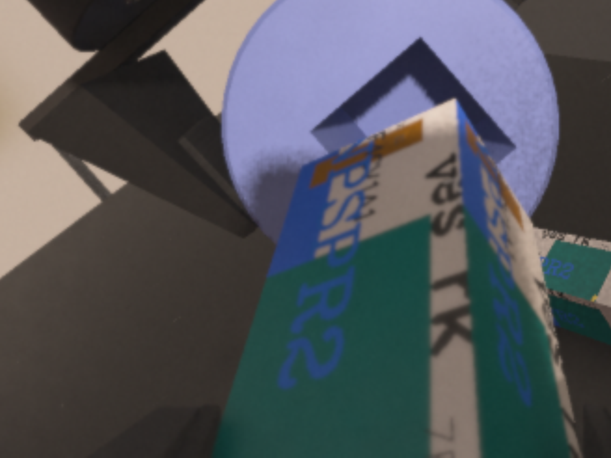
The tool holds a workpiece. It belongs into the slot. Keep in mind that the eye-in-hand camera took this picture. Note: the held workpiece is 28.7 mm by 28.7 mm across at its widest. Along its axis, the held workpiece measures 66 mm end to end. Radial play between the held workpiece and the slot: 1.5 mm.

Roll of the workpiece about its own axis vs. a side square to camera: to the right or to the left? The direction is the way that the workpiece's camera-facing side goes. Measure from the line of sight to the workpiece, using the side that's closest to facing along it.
left

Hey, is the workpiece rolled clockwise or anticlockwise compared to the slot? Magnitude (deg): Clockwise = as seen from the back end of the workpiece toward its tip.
clockwise, 12 degrees

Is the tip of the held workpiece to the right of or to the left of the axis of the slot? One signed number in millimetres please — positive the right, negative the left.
1

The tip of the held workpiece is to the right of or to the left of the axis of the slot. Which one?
right

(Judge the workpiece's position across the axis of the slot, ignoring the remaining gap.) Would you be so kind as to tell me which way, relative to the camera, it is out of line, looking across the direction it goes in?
Away from the camera

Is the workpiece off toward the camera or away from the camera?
away from the camera

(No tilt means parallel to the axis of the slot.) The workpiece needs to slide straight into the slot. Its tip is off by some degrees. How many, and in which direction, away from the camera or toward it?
21 degrees, toward the camera.

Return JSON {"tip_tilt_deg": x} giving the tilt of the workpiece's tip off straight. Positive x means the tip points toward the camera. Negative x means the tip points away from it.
{"tip_tilt_deg": 21}

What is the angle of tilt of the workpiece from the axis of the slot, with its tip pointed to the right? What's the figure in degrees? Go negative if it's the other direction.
2

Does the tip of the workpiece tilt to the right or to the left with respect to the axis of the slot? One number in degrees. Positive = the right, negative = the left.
2
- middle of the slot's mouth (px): (412, 139)
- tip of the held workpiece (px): (418, 194)
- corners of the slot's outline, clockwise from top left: (309, 131), (420, 36), (517, 147), (405, 240)
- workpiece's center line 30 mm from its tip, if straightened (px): (420, 294)
